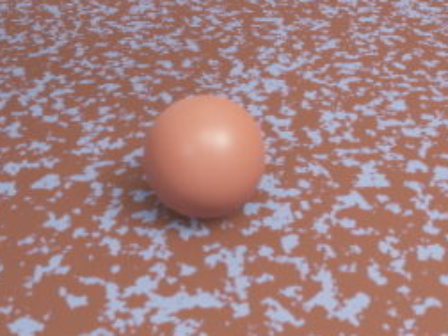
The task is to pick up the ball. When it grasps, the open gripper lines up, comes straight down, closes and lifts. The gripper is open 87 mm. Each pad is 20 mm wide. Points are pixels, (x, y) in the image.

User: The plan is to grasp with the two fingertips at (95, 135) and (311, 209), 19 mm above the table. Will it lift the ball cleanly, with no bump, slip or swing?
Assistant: Yes.
